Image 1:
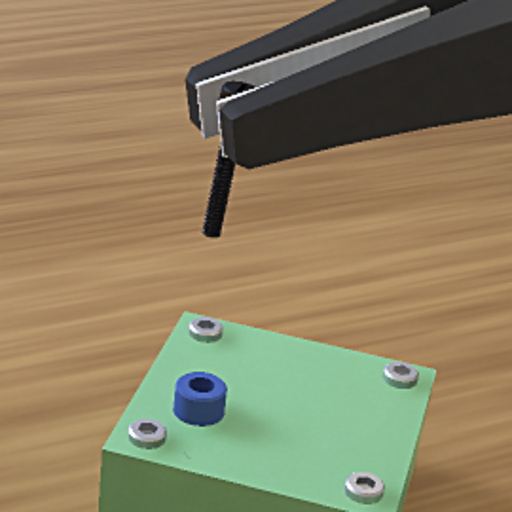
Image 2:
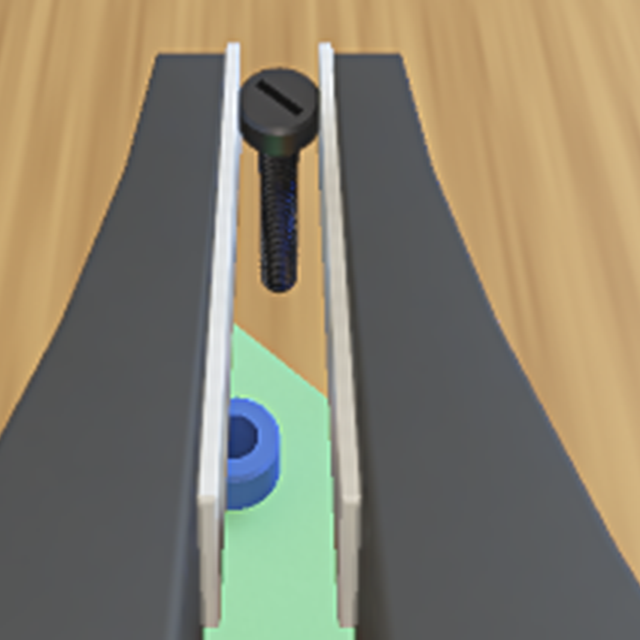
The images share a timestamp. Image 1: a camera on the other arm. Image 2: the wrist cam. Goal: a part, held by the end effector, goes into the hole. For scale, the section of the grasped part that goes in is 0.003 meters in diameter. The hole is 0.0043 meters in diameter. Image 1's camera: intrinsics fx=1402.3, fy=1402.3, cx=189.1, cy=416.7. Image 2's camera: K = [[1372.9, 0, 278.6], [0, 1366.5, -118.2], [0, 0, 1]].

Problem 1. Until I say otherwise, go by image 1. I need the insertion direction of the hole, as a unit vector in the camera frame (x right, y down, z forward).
[-0.09, 0.81, 0.58]
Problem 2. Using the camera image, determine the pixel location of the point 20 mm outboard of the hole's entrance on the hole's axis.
(213, 276)
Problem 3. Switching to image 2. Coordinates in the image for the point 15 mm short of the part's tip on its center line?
(279, 168)
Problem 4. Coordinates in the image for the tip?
(279, 277)
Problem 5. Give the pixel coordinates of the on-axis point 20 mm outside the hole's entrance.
(229, 304)
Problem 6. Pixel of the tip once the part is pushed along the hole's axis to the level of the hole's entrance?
(279, 447)
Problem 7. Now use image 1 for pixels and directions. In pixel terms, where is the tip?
(211, 234)
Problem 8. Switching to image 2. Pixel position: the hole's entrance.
(234, 436)
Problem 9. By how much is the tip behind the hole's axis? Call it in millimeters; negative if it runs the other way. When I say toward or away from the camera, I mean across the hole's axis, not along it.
-1.1
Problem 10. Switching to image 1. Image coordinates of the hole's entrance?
(201, 384)
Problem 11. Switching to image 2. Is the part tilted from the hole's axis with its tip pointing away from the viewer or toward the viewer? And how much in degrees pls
6° away
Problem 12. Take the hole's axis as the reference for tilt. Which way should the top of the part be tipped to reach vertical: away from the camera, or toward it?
away
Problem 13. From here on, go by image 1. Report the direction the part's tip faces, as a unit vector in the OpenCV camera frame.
[-0.18, 0.82, 0.54]
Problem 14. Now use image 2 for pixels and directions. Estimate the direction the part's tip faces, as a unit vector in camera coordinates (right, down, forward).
[0.00, 0.72, 0.69]
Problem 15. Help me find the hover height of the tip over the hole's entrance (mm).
24.9
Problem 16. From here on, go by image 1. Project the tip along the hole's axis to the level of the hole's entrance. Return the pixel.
(196, 370)
